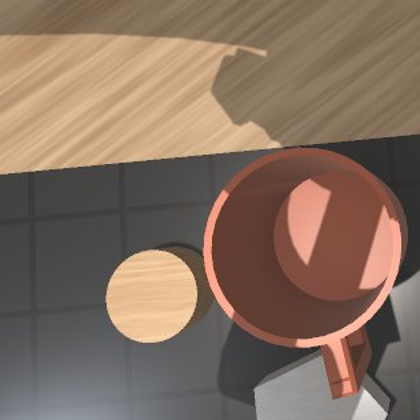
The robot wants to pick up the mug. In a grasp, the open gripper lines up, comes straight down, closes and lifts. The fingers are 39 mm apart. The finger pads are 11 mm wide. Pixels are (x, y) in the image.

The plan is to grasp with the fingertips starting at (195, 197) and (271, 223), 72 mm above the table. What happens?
It's held firmly, and lifts cleanly.
